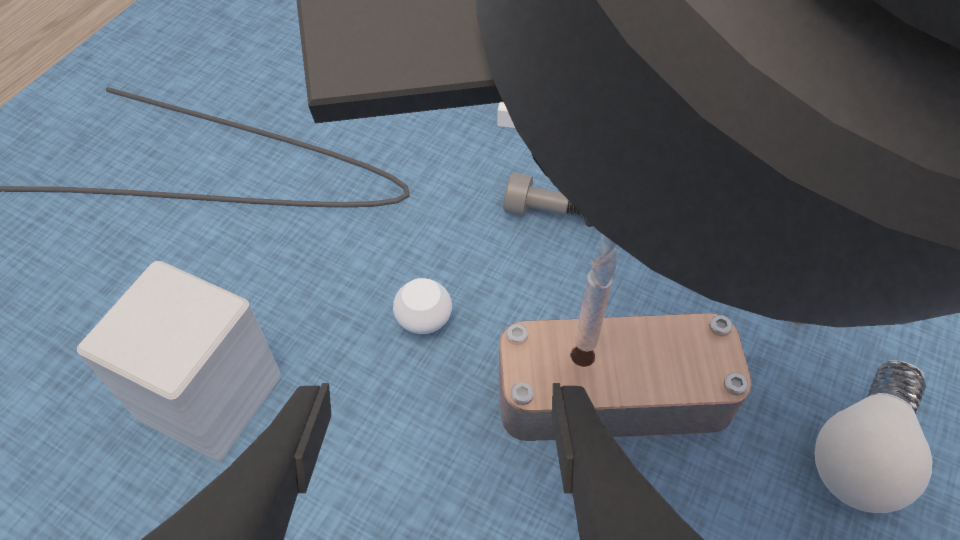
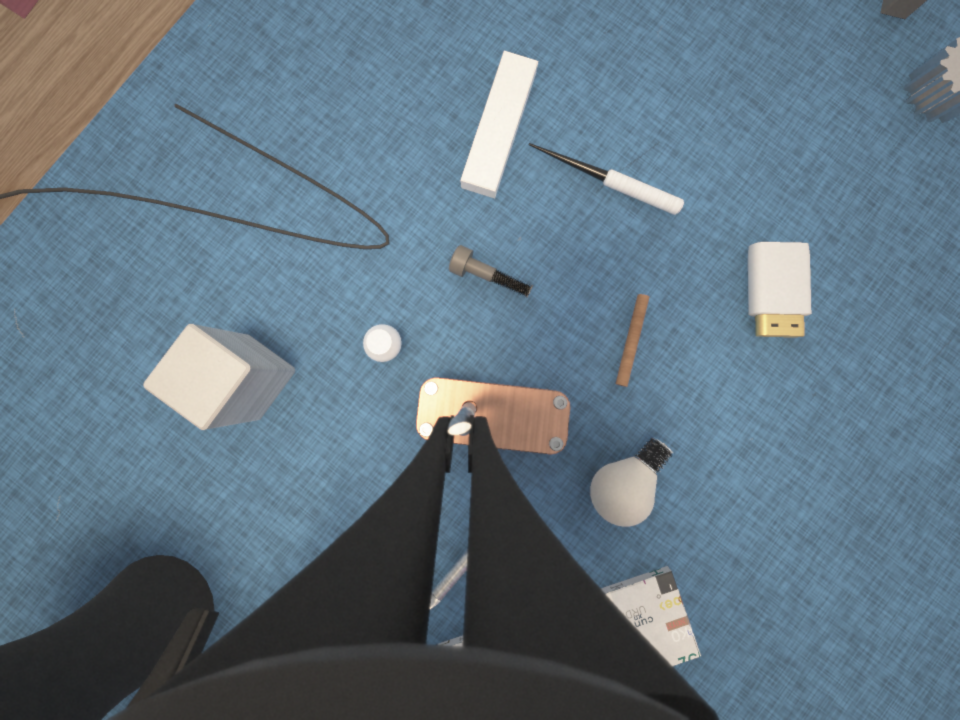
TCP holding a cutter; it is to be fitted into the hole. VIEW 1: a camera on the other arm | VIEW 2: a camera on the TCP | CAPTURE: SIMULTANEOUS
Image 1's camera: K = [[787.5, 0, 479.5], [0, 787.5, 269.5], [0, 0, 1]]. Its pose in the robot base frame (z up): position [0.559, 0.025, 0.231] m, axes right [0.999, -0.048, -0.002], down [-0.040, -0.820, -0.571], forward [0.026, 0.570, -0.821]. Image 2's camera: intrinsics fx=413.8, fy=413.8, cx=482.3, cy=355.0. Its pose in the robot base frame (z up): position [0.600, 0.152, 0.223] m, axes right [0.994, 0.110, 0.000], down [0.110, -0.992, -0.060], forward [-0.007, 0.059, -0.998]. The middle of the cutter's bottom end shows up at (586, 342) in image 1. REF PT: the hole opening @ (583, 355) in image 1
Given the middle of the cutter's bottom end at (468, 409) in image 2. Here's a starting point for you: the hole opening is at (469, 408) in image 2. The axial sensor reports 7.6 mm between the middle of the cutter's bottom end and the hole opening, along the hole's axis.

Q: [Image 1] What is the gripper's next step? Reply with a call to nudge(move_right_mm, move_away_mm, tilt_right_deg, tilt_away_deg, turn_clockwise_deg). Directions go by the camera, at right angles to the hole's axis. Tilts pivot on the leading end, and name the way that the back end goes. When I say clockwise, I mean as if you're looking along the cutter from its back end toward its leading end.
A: nudge(0.0, -0.1, 0, 0, 0)
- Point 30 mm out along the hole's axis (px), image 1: (594, 301)
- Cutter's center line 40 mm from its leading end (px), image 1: (603, 263)
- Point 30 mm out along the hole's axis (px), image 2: (466, 413)
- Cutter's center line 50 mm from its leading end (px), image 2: (463, 419)
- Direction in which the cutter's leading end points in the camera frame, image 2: [0.00, 0.06, 1.00]
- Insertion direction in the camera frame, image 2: [0.00, 0.06, 1.00]
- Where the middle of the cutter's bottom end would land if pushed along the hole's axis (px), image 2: (469, 408)
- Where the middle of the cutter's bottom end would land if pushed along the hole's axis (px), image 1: (583, 355)
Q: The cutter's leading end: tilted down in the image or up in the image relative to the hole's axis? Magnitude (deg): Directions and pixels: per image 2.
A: 0°
